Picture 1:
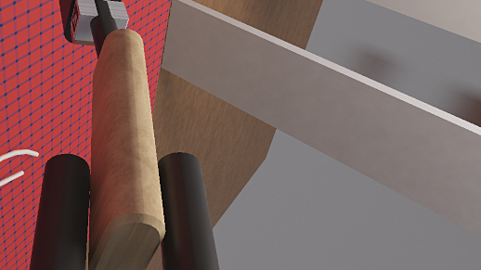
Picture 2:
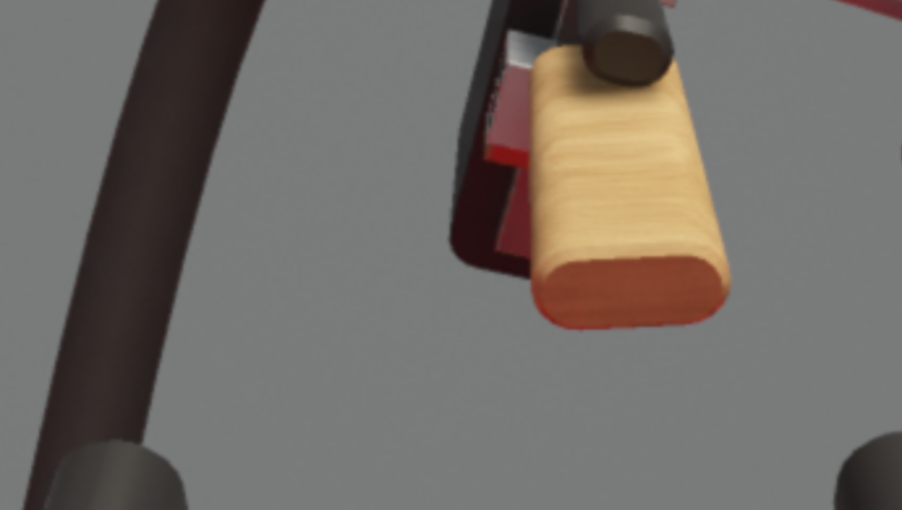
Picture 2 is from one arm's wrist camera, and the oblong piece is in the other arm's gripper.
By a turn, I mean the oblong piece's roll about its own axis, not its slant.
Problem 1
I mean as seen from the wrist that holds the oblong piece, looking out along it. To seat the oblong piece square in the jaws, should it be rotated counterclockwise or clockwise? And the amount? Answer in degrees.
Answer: counterclockwise, 18 deg

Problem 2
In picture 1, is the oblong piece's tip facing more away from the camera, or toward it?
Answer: away

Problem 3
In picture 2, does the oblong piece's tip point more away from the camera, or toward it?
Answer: toward

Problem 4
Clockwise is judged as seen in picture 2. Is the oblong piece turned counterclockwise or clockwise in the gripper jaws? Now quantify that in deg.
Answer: counterclockwise, 18 deg
